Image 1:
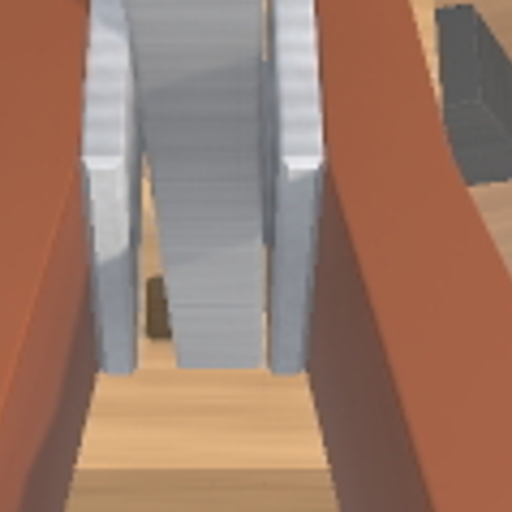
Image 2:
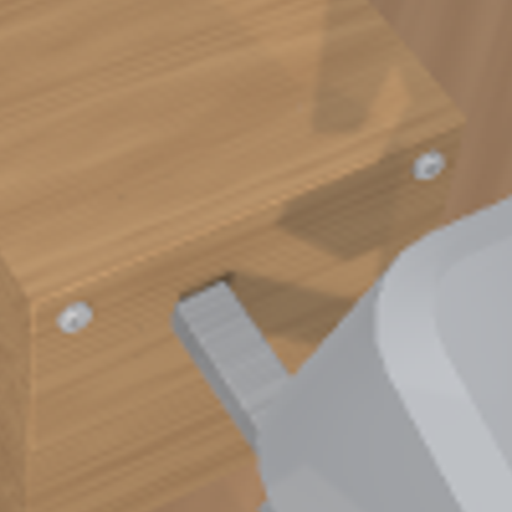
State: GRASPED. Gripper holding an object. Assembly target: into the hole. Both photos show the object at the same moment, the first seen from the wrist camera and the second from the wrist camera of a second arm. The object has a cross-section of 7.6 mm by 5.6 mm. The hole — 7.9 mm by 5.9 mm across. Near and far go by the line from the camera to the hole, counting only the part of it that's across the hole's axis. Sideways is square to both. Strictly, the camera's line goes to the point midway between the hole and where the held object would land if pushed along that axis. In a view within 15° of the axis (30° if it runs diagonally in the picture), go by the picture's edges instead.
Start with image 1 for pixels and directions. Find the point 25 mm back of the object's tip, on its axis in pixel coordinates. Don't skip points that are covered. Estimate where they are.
[211, 235]
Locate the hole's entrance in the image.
[188, 307]
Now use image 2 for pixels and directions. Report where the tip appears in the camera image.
[196, 302]
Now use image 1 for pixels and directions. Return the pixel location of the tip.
[218, 339]
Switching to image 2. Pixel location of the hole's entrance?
[204, 295]
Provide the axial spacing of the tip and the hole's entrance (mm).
2.3 mm
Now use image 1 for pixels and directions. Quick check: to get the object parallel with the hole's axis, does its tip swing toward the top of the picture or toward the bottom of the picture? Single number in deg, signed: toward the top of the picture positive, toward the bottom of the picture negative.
5
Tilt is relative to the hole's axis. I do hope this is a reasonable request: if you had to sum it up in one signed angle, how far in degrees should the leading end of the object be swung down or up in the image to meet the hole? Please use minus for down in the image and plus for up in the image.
+5°
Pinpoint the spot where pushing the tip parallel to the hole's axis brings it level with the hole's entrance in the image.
[218, 344]
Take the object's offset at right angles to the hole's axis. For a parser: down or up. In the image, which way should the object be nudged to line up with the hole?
up
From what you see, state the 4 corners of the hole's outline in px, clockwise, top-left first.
[146, 275], [231, 275], [232, 340], [144, 340]
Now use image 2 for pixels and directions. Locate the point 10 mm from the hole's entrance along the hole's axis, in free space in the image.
[245, 354]
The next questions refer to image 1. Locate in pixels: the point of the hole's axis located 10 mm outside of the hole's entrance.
[187, 279]
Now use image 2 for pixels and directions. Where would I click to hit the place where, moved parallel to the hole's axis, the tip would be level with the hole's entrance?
[187, 288]
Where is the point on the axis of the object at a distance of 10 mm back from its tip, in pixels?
[239, 365]
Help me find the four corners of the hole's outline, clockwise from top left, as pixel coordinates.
[178, 294], [233, 270], [229, 297], [175, 321]
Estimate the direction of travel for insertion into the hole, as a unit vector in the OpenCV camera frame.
[-0.48, -0.67, 0.57]
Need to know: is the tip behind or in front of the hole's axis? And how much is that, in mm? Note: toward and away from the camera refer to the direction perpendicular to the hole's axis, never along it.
In front, 4.2 mm
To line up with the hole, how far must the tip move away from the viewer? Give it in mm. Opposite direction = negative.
4.2
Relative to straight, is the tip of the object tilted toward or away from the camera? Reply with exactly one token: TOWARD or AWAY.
TOWARD
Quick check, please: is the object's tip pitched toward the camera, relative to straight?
Yes
